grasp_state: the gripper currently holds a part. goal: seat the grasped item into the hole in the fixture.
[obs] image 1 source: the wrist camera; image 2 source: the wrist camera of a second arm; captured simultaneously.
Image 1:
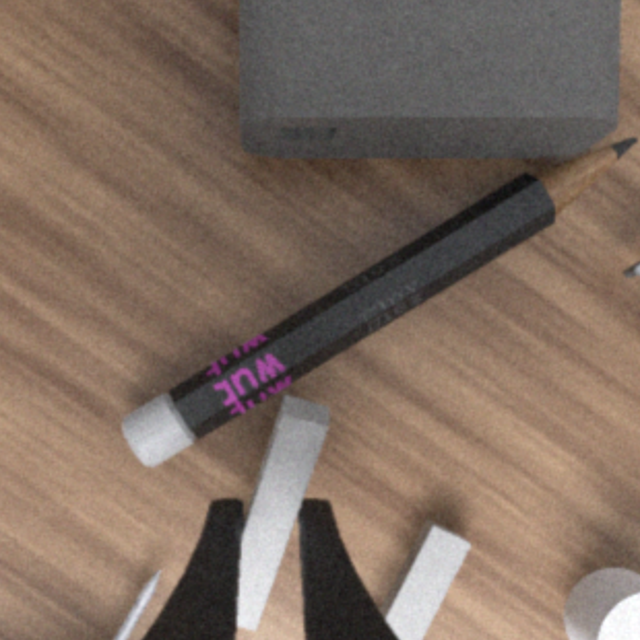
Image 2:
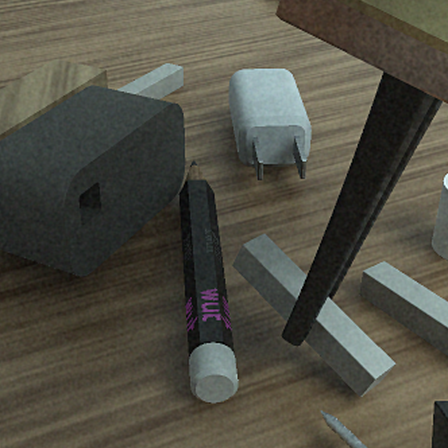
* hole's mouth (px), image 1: (307, 133)
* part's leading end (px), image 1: (306, 410)
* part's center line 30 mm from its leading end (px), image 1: (254, 561)
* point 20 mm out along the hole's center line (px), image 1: (306, 263)
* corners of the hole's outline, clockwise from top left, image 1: (279, 127), (336, 127), (333, 139), (279, 139)
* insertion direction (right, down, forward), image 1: [0.00, -1.00, -0.07]
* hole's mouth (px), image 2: (90, 203)
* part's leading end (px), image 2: (248, 249)
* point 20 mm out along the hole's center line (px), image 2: (160, 223)
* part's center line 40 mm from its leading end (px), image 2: (374, 376)
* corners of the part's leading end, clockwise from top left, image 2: (242, 244), (265, 232), (254, 254), (231, 266)
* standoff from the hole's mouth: 43.2 mm
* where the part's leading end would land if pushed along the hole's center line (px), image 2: (90, 204)
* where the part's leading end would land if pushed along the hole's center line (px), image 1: (307, 133)
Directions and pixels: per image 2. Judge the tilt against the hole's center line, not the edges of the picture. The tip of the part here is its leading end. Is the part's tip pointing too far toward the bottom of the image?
No
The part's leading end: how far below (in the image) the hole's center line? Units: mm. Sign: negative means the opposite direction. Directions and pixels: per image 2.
0.1
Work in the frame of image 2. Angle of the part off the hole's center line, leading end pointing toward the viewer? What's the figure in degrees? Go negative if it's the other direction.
-1
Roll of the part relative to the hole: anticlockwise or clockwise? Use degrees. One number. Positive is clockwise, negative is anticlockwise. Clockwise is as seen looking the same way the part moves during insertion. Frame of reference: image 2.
0
